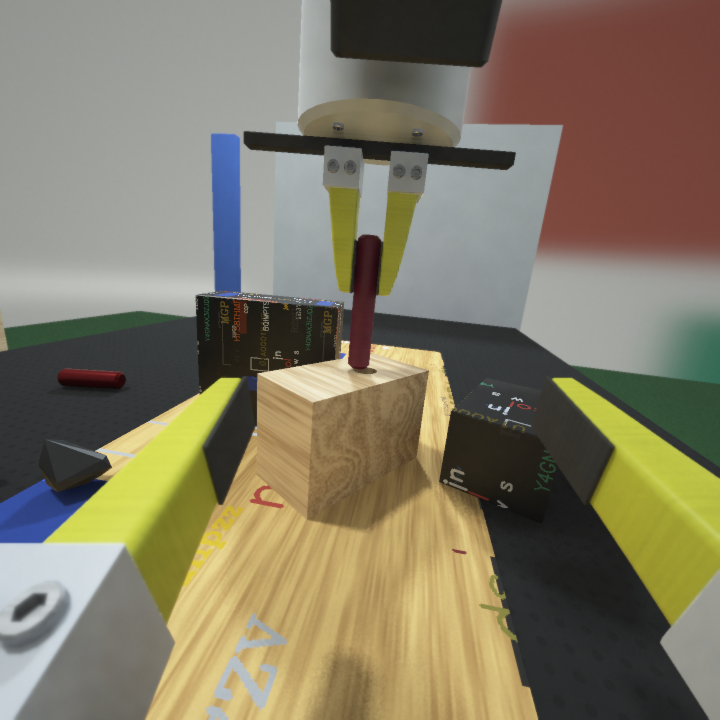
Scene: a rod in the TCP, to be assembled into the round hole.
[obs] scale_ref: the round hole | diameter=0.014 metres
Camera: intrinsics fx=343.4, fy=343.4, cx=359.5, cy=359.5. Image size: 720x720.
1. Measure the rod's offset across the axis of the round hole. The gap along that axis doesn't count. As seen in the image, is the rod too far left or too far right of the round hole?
Too far left
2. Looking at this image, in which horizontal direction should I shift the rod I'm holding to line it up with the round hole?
To the right.
